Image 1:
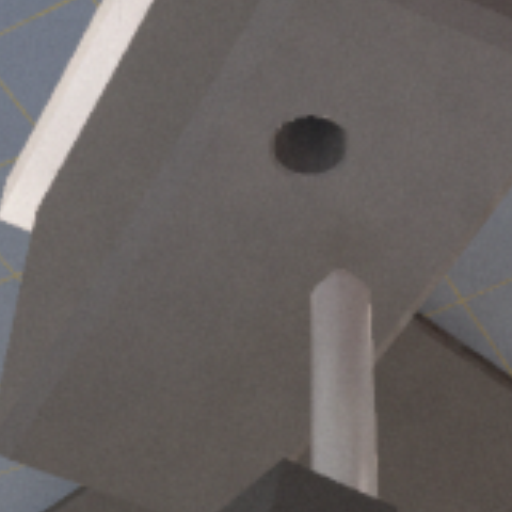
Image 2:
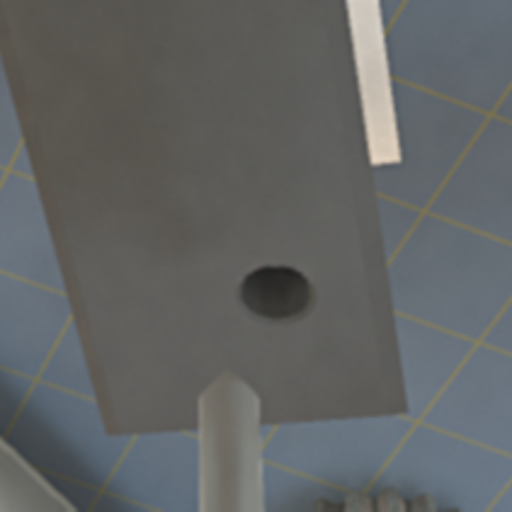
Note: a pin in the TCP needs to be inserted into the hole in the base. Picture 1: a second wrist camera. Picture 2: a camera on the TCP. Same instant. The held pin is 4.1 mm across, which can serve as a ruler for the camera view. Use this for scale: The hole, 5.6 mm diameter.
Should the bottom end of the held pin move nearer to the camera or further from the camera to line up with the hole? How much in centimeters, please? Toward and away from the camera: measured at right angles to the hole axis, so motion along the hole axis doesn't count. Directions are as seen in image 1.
Nearer, 0.39 cm

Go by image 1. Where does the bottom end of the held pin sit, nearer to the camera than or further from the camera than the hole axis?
Further

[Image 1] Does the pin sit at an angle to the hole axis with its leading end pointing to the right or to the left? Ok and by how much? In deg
Right, 0.6 deg

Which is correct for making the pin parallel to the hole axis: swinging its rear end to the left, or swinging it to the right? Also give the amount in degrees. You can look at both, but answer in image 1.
Right, 0.6 deg
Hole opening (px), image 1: (310, 148)
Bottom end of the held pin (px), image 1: (340, 273)
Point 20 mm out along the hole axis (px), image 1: (314, 332)
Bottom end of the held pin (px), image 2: (228, 375)
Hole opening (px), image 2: (275, 295)
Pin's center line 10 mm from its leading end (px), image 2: (231, 491)
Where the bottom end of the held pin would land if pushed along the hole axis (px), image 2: (225, 276)
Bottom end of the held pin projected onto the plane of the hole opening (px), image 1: (336, 187)
